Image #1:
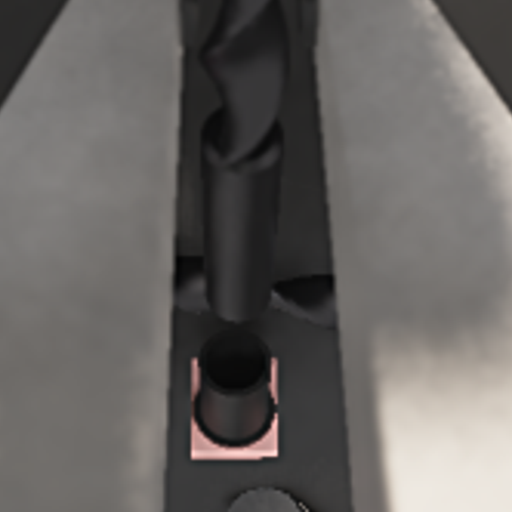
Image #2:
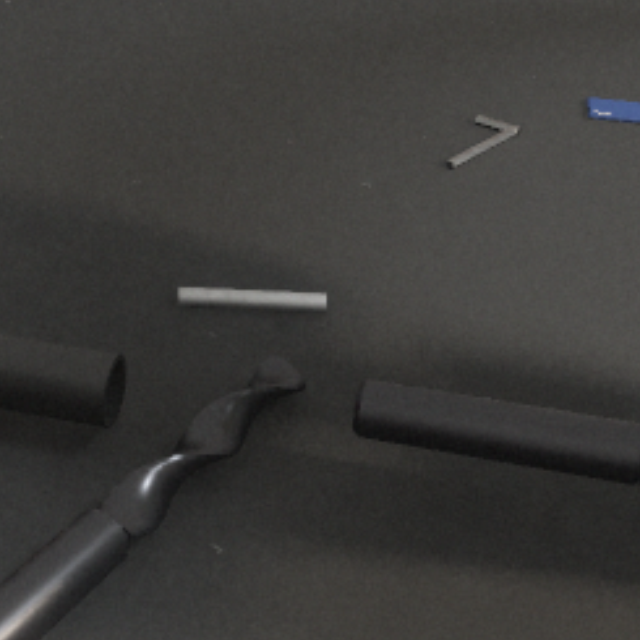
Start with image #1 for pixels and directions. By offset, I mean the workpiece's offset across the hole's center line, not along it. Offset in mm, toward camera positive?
7.0 mm
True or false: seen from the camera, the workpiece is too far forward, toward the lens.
True
